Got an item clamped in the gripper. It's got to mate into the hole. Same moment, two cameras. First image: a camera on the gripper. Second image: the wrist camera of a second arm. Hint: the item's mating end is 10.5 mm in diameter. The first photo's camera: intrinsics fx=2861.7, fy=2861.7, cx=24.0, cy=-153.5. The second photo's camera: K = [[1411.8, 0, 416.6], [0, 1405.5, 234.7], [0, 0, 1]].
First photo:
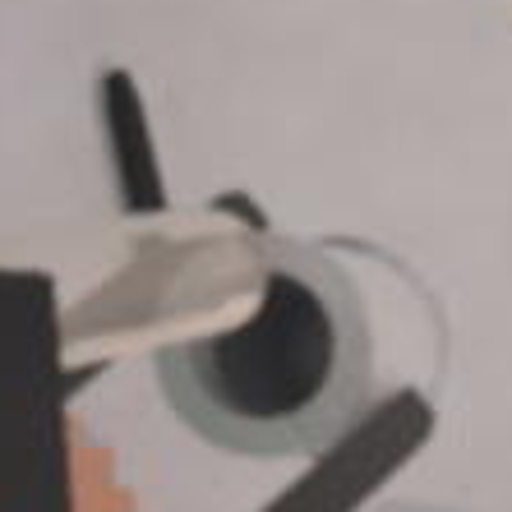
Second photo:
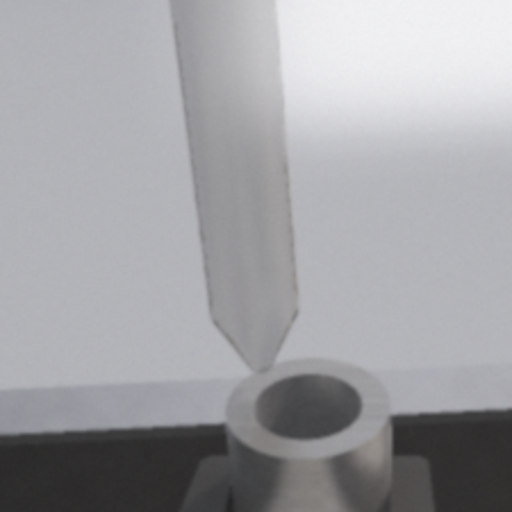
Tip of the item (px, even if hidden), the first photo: [240, 265]
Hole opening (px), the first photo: [261, 343]
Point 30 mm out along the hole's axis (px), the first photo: [189, 339]
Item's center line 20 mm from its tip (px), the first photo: [166, 277]
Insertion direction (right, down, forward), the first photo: [0.27, 0.18, 0.95]
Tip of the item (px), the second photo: [260, 366]
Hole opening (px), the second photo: [308, 406]
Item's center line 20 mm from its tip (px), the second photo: [247, 237]
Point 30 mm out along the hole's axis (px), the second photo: [297, 186]
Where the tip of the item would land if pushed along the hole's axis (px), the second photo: [262, 388]
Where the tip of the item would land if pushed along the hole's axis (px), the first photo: [247, 266]
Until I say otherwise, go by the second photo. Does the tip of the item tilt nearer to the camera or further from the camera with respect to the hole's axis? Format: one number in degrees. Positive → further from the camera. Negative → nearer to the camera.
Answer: 8
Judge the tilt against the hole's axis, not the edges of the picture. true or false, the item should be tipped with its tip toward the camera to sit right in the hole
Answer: true
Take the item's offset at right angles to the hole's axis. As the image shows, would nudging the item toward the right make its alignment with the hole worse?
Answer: No
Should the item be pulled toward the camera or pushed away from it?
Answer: pulled
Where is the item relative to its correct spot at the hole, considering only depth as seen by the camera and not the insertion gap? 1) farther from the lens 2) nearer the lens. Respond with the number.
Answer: 1
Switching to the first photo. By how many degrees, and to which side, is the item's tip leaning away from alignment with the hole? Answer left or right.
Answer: 6 degrees, right
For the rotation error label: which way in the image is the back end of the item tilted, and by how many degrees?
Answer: Left, 6°
